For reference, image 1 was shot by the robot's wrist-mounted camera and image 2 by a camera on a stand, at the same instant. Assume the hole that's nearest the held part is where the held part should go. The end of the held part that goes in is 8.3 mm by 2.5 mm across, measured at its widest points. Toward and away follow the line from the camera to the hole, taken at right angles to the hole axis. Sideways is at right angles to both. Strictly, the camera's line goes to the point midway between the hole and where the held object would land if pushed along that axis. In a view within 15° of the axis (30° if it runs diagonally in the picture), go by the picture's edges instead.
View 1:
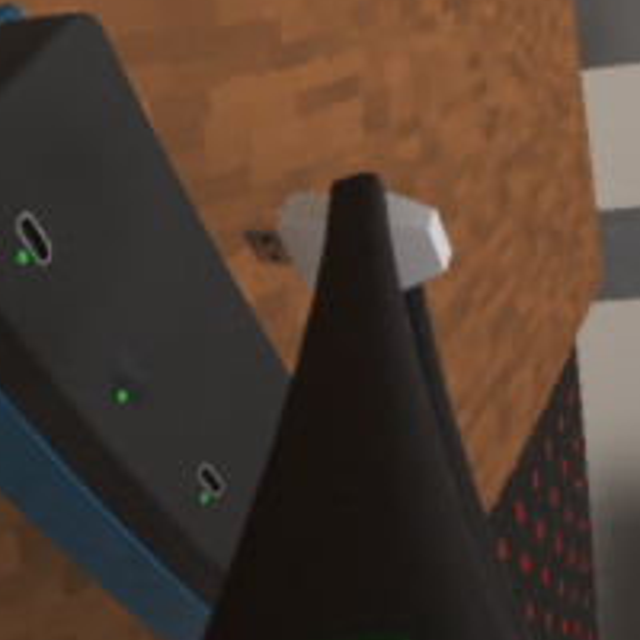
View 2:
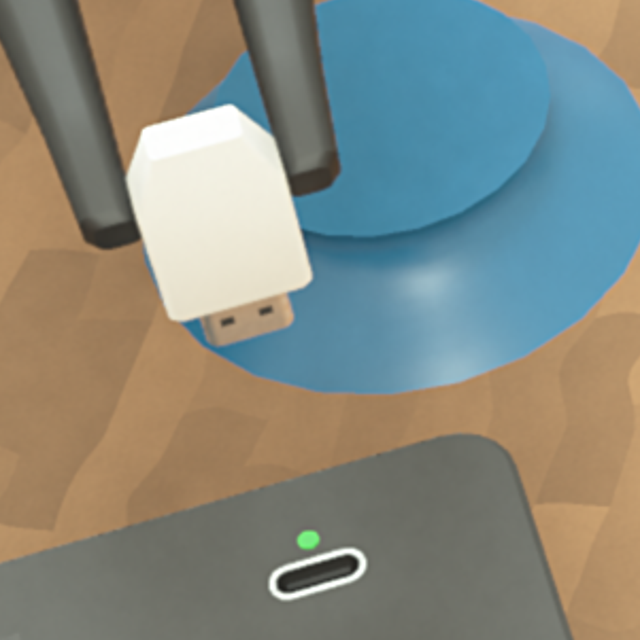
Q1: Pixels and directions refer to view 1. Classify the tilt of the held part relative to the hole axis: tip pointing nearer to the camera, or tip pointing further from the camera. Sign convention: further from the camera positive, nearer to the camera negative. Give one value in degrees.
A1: 0
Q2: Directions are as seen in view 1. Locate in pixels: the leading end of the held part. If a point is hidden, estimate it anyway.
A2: [252, 241]
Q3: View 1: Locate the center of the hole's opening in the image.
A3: [34, 239]
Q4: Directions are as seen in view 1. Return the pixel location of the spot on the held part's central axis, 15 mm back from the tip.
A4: [350, 242]
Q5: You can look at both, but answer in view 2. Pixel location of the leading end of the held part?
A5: [250, 328]
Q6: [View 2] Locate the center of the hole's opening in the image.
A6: [317, 573]
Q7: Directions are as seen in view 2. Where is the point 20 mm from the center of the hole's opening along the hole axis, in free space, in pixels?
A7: [282, 457]
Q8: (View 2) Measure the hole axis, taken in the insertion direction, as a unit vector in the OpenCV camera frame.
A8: [0.05, 0.67, 0.74]
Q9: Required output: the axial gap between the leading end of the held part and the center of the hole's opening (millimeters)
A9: 41 mm
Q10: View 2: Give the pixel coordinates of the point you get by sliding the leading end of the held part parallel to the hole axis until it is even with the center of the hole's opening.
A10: [326, 581]
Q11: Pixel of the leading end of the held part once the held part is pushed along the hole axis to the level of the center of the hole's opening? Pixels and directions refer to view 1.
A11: [36, 231]
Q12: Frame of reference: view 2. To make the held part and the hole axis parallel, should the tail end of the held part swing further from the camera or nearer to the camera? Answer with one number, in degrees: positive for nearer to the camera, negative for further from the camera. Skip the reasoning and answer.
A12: 0
